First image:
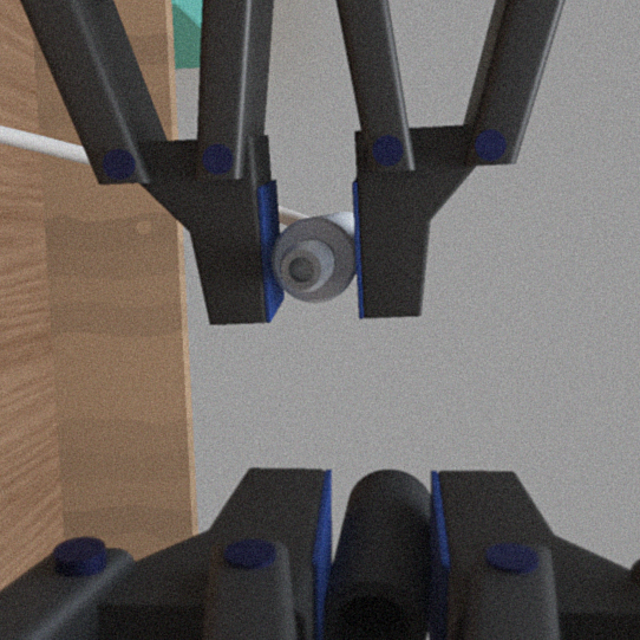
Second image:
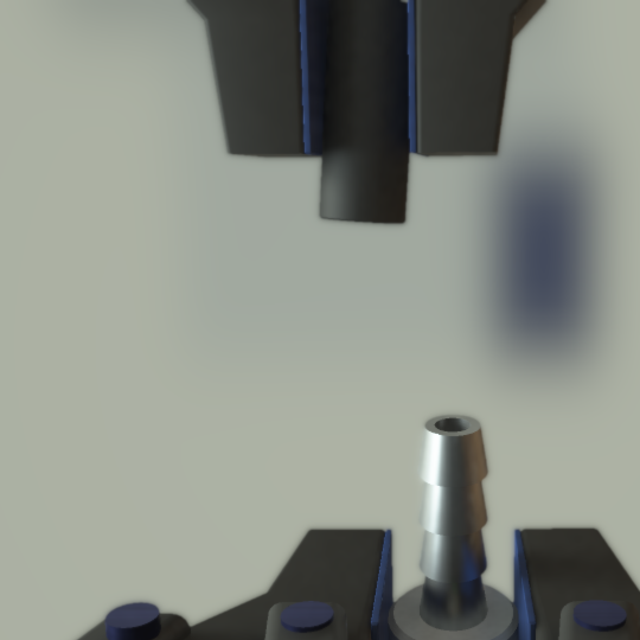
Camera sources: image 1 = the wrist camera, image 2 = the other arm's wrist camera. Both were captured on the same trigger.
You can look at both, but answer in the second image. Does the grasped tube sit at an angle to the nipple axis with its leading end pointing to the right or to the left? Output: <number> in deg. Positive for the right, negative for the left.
-5
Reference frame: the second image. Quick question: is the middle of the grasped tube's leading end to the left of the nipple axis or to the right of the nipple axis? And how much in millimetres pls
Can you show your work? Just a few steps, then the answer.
Leading end at x=362, y=221, nipple at x=452, y=424
Gap along the axis ≈ 14.9 mm
Pushed straight on, it lands at x=366, y=337
Its miss has a component of 83.4 px to the left
Scale that way ≈ 8.84 px/mm
Offset = 83.4 / 8.84 = 9.4 mm
Answer: 9.4 mm left
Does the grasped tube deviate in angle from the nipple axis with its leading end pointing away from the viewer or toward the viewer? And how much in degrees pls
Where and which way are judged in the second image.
9° toward
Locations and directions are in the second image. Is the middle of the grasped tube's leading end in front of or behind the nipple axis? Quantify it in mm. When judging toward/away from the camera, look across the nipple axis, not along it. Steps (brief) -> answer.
Leading end at x=362, y=221, nipple at x=452, y=424
Gap along the axis ≈ 14.9 mm
Pushed straight on, it lands at x=366, y=337
Its miss has a component of 87.9 px away from the viewer
Scale that way ≈ 2.97 px/mm
Offset = 87.9 / 2.97 = 29.6 mm
Answer: 29.6 mm behind
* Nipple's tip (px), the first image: x=301, y=269
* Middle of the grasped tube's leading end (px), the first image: x=390, y=507
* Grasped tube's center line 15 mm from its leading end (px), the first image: x=381, y=572
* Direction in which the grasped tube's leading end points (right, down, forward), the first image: [0.11, -0.25, 0.96]
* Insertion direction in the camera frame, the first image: [0.04, -0.10, 0.99]
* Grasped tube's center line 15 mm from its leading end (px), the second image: x=369, y=96
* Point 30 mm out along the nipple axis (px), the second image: x=451, y=112
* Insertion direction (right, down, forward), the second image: [0.00, 0.95, 0.30]
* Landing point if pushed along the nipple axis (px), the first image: x=390, y=473
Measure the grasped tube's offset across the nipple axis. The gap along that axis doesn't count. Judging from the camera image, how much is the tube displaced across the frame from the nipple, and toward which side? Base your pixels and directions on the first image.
12.4 mm toward the right
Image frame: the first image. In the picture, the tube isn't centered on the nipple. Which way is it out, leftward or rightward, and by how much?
Rightward, 12.4 mm
